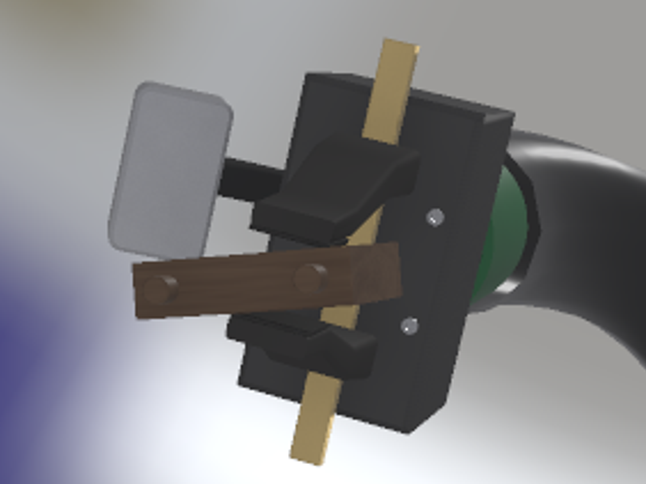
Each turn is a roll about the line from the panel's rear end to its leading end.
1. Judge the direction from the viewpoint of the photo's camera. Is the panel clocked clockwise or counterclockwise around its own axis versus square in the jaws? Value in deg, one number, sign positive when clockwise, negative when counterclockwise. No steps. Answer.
-19
